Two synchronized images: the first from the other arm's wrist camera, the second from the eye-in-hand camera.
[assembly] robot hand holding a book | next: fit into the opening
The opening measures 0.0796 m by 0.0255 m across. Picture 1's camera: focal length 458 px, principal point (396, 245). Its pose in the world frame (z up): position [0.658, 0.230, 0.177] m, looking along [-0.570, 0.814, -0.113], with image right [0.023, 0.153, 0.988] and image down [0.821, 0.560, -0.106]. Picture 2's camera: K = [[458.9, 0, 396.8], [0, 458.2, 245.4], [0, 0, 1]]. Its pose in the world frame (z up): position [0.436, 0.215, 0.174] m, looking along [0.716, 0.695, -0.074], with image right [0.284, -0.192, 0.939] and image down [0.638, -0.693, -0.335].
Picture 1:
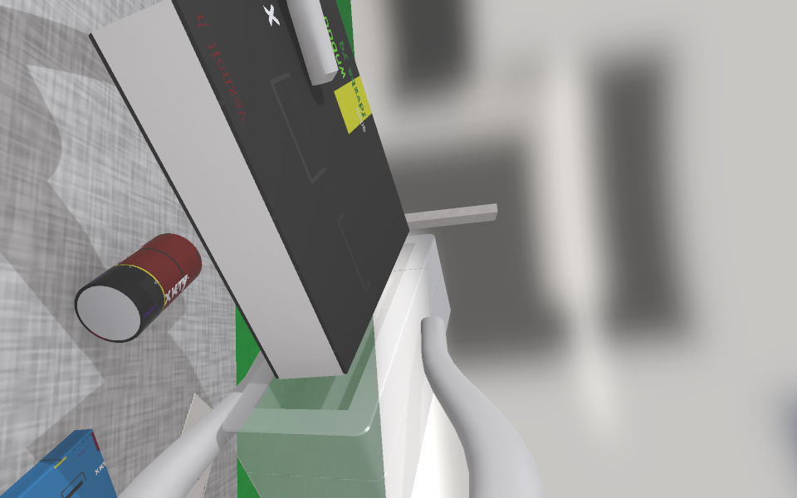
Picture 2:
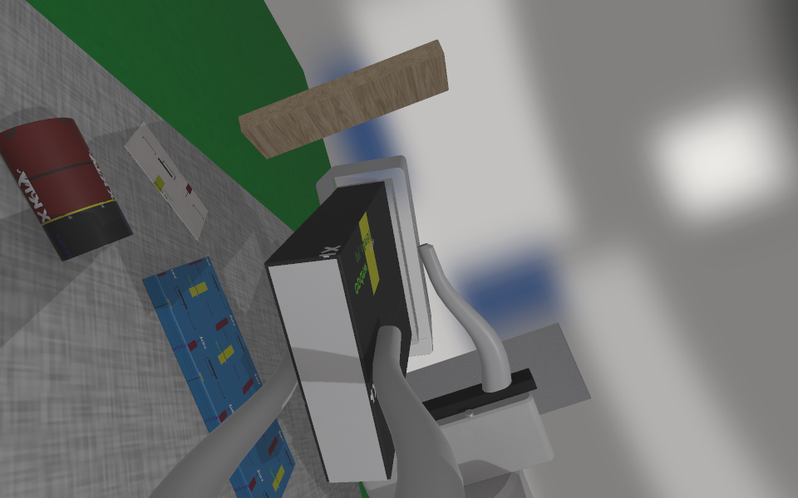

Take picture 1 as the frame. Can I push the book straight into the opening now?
No. Swing the book's rear end 4° right, pivoting on its leading end. Move the book 3 mm left and 4 mm to the near side. Then slide it straight in.
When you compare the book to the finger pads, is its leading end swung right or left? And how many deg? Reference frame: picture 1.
4° right
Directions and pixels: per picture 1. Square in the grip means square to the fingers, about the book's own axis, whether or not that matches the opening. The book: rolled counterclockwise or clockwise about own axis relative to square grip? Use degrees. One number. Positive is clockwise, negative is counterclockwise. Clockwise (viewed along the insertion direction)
0
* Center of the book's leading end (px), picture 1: (356, 291)
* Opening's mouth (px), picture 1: (351, 308)
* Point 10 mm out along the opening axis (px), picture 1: (342, 281)
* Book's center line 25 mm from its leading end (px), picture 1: (327, 221)
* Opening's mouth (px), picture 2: (377, 272)
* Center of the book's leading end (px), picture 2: (376, 264)
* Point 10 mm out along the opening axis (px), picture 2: (375, 281)
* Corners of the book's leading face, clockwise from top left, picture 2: (337, 187), (384, 180), (412, 333), (370, 337)
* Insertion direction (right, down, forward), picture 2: [0.04, -0.34, 0.94]
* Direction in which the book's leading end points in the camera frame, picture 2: [0.11, -0.35, 0.93]
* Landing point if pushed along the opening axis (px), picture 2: (377, 262)
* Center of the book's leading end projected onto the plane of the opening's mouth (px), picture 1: (358, 298)
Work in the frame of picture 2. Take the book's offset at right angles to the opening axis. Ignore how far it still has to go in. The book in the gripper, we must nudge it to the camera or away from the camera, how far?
Away from the camera, 5 mm.
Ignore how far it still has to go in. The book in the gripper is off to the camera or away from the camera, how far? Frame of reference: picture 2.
To the camera, 5 mm.
